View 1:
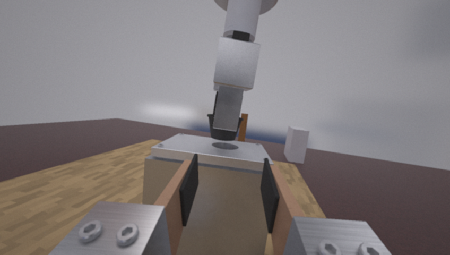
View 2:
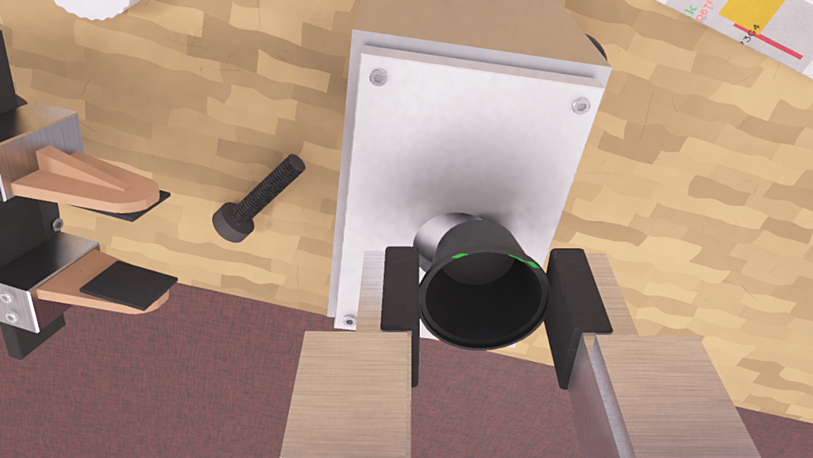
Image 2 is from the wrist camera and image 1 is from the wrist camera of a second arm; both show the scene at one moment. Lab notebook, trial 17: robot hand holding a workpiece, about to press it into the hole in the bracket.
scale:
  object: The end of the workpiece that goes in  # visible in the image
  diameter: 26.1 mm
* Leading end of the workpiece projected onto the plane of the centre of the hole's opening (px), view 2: [475, 241]
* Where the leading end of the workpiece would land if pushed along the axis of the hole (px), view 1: [222, 144]
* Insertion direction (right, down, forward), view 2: [0.01, -0.57, 0.82]
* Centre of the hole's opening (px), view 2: [455, 248]
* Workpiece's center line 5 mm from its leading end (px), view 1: [223, 133]
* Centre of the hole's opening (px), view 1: [225, 145]
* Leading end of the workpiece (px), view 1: [222, 138]
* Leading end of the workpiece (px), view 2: [476, 253]
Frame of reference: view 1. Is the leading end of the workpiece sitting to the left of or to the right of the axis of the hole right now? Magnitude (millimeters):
Left, 3 mm
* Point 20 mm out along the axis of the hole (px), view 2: [458, 287]
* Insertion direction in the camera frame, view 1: [-0.12, 0.98, 0.14]
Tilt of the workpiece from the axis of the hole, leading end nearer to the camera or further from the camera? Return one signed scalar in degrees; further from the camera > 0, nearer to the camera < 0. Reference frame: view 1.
0
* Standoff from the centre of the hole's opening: 7 mm
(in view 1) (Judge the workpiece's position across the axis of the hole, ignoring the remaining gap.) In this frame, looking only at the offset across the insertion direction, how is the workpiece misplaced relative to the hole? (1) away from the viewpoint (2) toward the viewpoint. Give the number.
1
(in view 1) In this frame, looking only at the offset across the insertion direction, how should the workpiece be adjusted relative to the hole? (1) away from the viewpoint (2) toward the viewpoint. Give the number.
2
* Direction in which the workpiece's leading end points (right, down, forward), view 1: [-0.12, 0.98, 0.14]
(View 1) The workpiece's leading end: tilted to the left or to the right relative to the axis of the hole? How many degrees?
0°
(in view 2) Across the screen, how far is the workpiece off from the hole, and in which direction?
7 mm to the right
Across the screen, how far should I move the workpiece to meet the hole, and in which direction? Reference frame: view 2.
7 mm to the left
